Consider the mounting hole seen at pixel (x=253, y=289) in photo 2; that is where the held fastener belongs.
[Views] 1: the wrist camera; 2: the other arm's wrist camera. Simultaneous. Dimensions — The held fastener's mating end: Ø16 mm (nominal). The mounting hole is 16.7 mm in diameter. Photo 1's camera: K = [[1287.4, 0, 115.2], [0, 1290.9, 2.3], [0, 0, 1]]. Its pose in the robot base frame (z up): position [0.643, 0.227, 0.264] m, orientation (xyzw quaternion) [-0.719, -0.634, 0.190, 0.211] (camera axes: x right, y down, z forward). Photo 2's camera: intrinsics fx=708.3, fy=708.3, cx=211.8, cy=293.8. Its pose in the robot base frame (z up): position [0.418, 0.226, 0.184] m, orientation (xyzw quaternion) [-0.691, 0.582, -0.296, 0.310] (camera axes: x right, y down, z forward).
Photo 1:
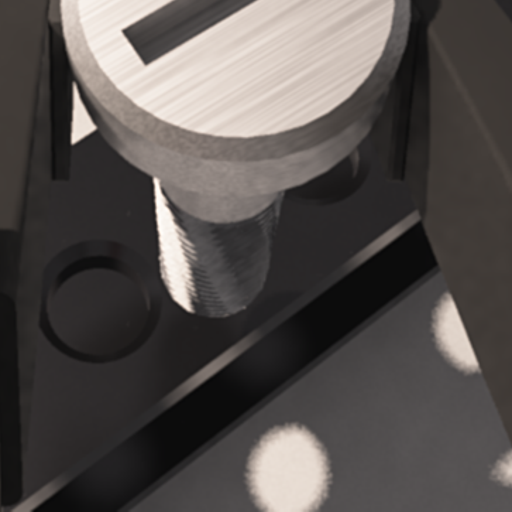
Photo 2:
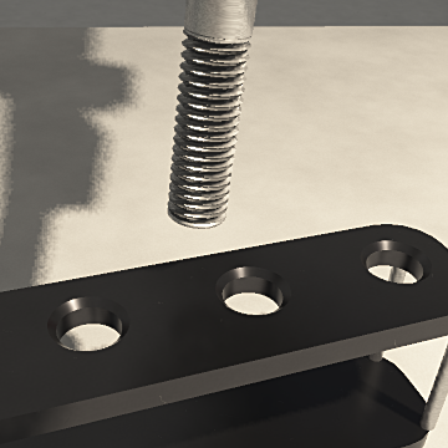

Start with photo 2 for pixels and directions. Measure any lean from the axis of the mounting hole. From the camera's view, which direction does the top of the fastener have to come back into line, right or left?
Left

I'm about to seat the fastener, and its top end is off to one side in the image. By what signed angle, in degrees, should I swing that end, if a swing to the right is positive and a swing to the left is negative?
-4°

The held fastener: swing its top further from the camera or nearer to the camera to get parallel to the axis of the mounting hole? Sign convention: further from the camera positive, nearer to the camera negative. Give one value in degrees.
-6

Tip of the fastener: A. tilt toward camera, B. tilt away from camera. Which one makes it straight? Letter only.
B

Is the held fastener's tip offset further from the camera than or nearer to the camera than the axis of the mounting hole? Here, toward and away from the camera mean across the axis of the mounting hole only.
further
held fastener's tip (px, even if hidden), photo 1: (213, 265)
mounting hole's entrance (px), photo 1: (98, 299)
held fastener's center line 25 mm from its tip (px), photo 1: (217, 214)
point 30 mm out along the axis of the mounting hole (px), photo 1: (94, 225)
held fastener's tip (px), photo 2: (196, 215)
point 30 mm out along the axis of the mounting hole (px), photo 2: (263, 195)
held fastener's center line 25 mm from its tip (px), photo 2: (207, 123)
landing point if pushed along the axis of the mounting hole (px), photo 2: (193, 273)
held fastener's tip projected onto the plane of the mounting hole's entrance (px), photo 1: (206, 310)

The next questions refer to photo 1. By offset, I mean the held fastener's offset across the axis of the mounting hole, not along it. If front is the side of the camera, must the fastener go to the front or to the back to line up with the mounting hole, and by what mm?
To the back, 1 mm.

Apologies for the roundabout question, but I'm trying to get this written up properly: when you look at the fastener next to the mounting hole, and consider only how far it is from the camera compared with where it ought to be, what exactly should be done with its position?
Move it farther from the camera
